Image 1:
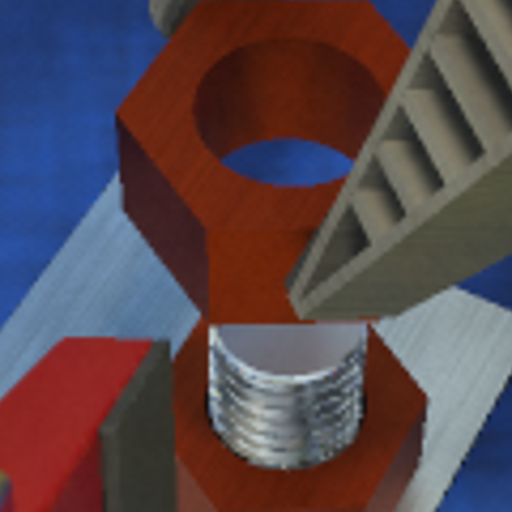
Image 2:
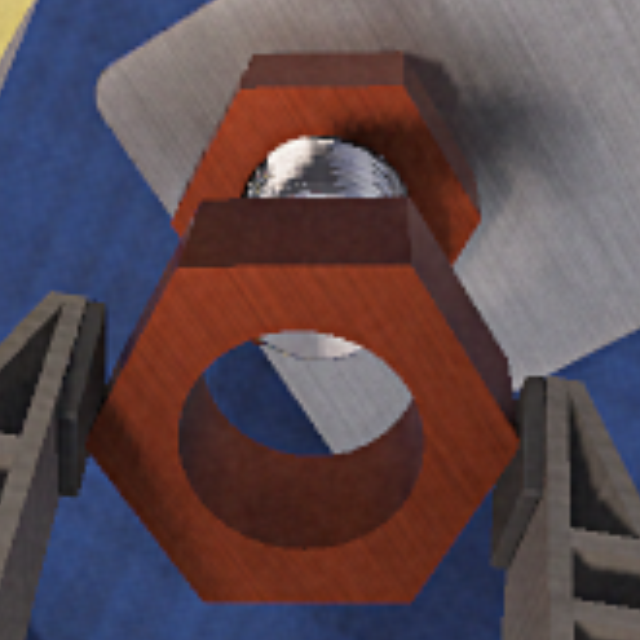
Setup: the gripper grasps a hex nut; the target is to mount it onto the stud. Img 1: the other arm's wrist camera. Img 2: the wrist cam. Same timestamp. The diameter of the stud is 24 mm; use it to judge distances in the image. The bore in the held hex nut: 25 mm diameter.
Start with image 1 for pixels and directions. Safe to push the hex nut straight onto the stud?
Yes. It's lined up and straight, so slide it straight on.
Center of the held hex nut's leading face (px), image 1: (288, 209)
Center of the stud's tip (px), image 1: (288, 314)
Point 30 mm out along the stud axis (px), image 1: (292, 184)
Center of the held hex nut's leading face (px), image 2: (310, 359)
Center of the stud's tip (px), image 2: (317, 282)
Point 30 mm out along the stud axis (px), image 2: (305, 383)
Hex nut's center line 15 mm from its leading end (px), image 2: (303, 420)
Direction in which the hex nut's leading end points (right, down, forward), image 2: [0.05, -0.46, 0.89]
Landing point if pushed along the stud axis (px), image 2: (320, 279)
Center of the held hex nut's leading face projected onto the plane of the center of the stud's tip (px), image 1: (285, 313)
